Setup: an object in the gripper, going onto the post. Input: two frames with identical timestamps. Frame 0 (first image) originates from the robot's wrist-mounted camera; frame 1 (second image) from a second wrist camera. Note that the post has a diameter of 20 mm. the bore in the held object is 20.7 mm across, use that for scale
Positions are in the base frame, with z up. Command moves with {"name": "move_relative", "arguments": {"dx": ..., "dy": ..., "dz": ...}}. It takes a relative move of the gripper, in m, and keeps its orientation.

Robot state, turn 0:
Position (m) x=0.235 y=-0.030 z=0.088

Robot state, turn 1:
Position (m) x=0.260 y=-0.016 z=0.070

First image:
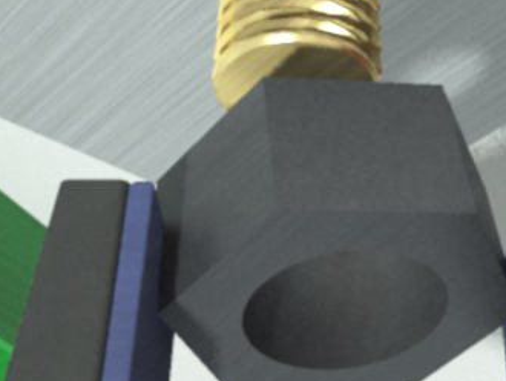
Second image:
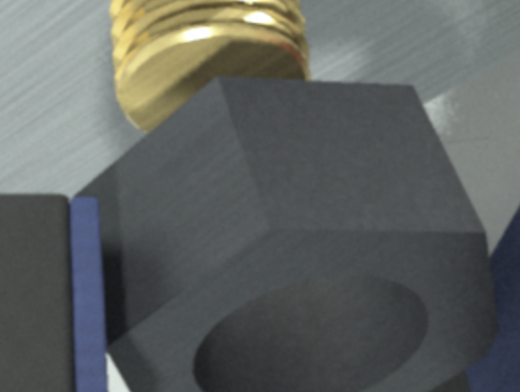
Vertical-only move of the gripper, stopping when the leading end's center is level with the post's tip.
{"name": "move_relative", "arguments": {"dx": 0.000, "dy": 0.000, "dz": -0.011}}
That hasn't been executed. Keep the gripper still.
{"name": "move_relative", "arguments": {"dx": 0.000, "dy": 0.000, "dz": 0.000}}
